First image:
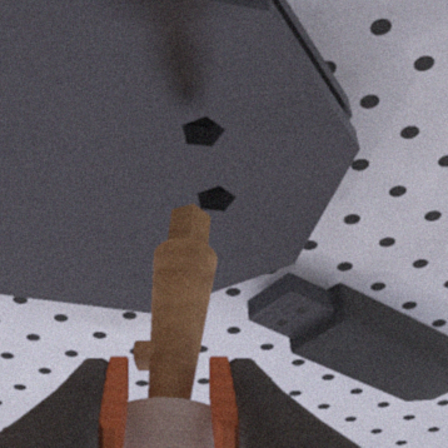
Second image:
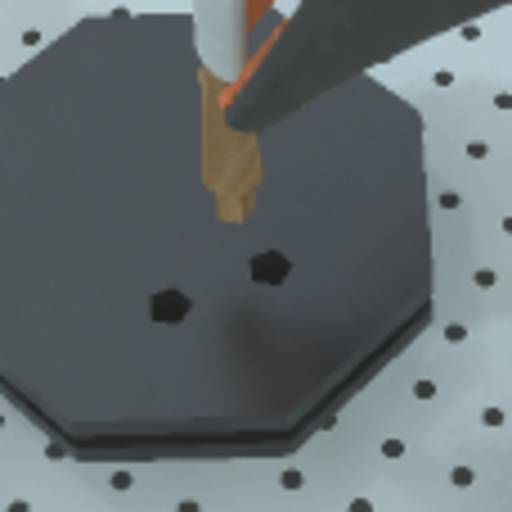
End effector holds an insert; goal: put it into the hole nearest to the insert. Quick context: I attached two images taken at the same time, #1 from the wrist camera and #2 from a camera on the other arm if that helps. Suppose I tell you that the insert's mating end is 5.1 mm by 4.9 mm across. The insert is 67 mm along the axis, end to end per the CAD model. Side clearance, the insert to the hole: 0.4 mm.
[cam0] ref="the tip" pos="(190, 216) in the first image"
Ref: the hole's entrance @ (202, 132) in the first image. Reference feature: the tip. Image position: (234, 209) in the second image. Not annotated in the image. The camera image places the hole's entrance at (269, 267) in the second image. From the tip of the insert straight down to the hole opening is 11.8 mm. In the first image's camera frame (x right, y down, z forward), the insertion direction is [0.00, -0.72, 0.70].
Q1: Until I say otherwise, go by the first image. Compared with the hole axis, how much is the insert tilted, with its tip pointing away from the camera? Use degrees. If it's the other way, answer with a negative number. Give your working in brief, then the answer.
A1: If it were straight, the insert would be seen about 51° from end-on
It's seen about 49° from end-on
Its rear end leans 51 - 49 = 2° toward the camera, so its tip points away from the camera
So: +2
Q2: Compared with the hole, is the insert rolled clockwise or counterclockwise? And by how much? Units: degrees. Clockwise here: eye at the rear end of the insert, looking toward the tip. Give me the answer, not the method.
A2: 0°
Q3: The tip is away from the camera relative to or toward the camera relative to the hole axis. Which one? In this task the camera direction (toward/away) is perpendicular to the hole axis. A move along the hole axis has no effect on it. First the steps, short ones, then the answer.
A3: The first image: tip at (190, 216), hole at (202, 132)
The second image: tip at (234, 209), hole at (269, 267)
Let g be the gap along the axis, d the offset away from the first image's camera, and s the offset to the right in the first image
s ≈ -2.0 mm
In the first image it looks 10.8 mm out along the axis: 0.7 g + 0.71 d + 0.01 s = 10.8
In the second image it looks -4.0 mm across the axis (right is positive): -0.97 d + 0.23 s = -4.0
Solving: g = 11.8 mm, d = 3.6 mm
So: away
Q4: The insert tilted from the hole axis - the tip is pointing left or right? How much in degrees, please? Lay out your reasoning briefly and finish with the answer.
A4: Tip at (190, 216)
30 mm back along its center line: (165, 434)
If it were straight, that would be at (195, 438)
The difference has a component of 30.2 px left
At about 9.58 px/mm, that's 30.2 / 9.58 = 3.2 mm
Its rear end leans asin(3.2 / 30) = 6° that way, so its tip points right
So: right, 6°
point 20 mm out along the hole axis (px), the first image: (207, 249)
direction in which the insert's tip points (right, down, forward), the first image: [0.11, -0.70, 0.71]
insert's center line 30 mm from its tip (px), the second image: (221, 36)
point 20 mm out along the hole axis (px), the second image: (263, 175)
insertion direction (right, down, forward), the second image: [-0.03, 0.65, 0.76]
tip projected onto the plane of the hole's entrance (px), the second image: (239, 262)
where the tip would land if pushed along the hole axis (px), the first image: (188, 151)
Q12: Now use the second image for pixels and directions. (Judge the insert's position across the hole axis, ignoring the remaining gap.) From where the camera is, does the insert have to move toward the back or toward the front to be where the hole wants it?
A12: front
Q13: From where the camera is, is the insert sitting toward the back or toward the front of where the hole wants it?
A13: back
